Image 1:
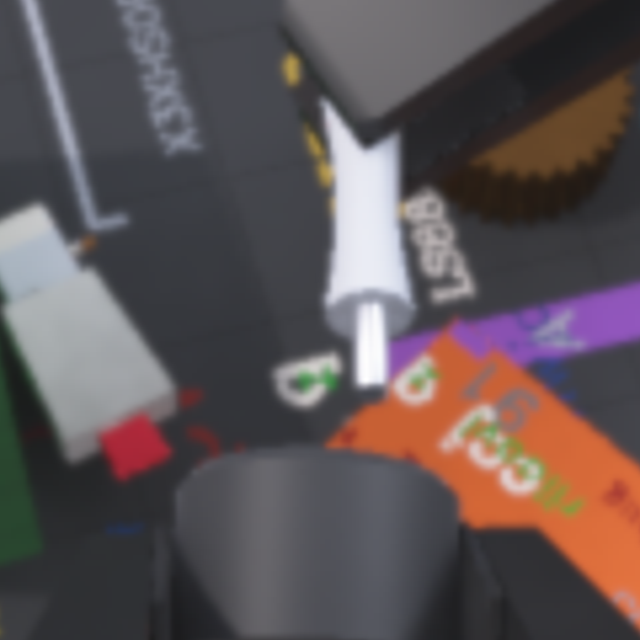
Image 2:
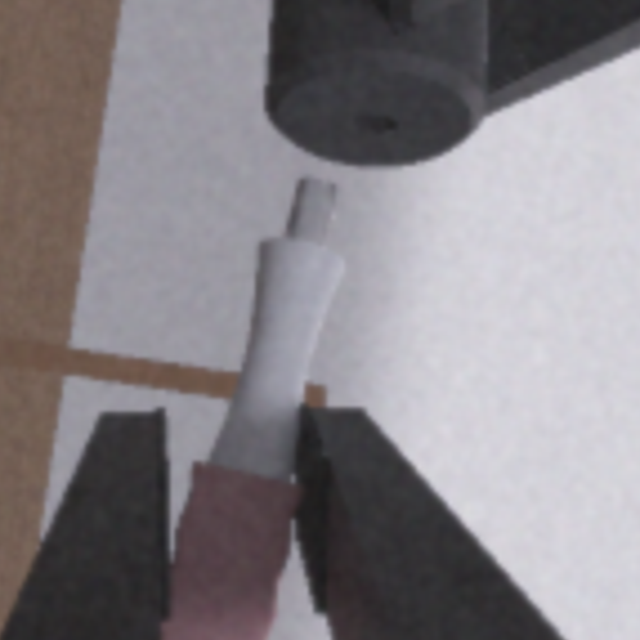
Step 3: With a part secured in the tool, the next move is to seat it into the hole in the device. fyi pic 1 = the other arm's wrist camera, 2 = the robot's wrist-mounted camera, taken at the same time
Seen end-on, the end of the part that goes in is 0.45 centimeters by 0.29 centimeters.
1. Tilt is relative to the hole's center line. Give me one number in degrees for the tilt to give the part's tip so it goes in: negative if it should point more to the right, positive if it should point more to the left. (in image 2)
+10°
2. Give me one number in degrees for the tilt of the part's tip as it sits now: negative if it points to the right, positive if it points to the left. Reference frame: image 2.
-10°
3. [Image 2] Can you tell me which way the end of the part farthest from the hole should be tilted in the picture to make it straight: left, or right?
Right
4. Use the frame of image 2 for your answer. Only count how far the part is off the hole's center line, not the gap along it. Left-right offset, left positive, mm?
5.6 mm
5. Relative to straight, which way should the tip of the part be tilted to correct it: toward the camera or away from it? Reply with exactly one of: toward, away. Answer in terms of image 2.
away
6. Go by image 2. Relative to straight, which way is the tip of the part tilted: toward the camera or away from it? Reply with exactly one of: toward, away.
toward
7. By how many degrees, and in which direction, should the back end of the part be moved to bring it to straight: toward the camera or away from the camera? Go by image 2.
3°, toward the camera
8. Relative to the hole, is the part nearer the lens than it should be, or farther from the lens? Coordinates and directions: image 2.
Nearer
